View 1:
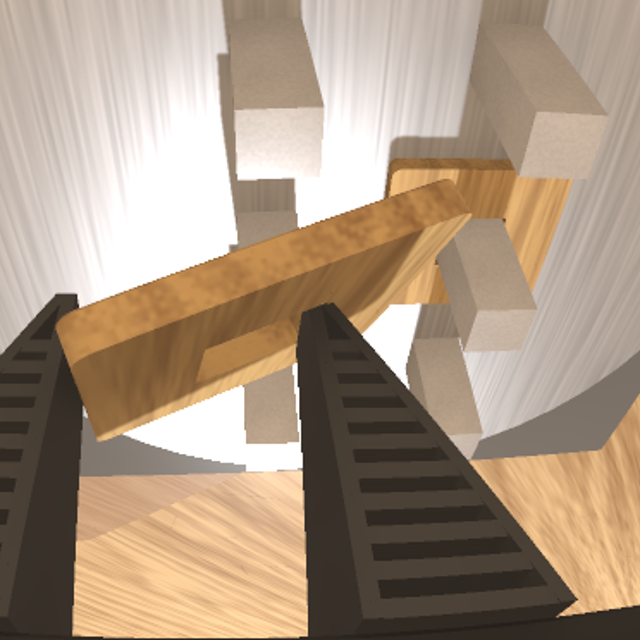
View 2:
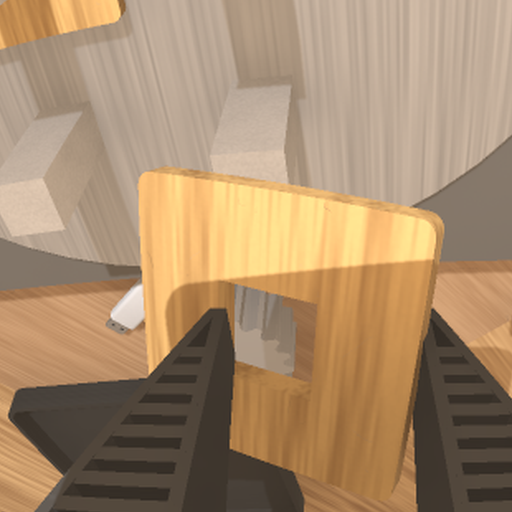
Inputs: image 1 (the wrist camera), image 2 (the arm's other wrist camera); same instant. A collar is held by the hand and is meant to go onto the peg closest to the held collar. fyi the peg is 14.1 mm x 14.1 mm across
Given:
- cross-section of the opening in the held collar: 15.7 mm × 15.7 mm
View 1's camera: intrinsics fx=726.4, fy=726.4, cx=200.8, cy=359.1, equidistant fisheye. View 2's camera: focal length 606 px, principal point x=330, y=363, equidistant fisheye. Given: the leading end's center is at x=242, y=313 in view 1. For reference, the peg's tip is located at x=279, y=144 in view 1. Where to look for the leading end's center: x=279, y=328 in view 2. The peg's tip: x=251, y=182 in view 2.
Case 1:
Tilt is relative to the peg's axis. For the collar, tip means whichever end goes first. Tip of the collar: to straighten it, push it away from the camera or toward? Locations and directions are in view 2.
Toward
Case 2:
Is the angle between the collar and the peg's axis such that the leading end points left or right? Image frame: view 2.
Right
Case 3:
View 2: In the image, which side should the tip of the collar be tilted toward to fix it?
Left
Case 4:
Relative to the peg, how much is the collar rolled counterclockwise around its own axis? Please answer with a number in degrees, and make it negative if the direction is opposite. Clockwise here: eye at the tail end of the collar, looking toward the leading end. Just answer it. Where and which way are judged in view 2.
-4
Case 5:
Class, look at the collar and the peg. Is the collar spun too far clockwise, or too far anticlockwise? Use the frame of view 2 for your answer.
clockwise
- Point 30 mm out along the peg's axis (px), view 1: x=296, y=276
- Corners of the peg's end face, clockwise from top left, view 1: x=234, y=110, x=324, y=107, x=320, y=177, x=237, y=180
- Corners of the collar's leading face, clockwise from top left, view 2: x=156, y=164, x=447, y=214, x=398, y=487, x=168, y=407
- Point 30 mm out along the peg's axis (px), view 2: x=234, y=292
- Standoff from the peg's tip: 37.2 mm
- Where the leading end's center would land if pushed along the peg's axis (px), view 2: x=290, y=184
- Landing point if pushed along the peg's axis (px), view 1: x=233, y=140
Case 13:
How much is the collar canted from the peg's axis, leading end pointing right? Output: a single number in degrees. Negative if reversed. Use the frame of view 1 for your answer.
-20
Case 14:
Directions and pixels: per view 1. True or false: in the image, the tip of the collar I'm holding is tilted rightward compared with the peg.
False
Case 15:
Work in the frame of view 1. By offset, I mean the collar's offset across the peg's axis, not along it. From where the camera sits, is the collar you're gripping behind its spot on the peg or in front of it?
In front
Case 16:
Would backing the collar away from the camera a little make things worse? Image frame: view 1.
No
